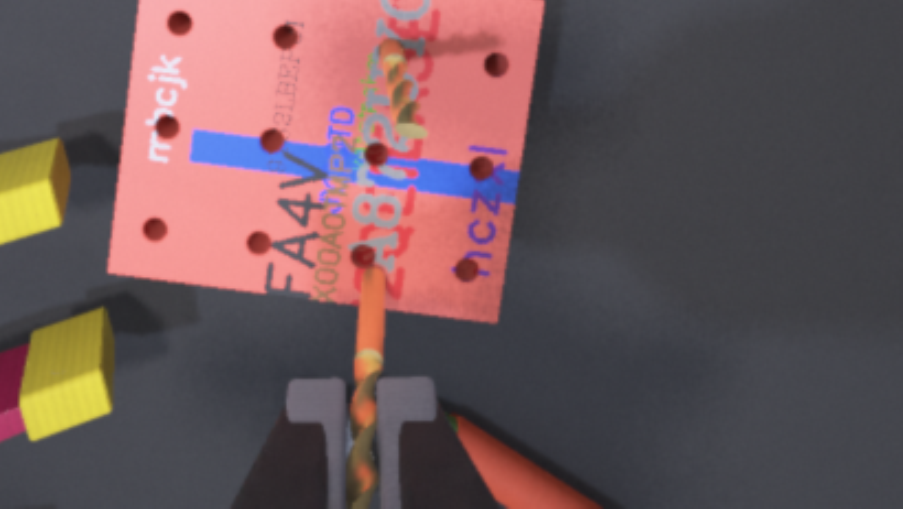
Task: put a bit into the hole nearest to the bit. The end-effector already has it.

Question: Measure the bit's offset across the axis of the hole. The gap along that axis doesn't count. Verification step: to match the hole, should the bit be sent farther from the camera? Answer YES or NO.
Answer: NO
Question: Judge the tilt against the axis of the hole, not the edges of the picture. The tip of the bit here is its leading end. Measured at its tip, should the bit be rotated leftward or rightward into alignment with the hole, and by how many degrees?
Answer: Leftward, 3°
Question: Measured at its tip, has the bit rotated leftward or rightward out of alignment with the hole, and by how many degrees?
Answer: Rightward, 3°
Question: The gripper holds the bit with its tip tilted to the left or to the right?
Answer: The tip is tilted to the right.
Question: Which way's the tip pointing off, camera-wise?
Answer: Away from the camera.
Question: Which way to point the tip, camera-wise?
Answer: Toward the camera.
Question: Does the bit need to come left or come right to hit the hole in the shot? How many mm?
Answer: Left, 2.0 mm
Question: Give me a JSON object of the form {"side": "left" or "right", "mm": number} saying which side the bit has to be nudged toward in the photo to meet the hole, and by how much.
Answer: {"side": "left", "mm": 2.0}
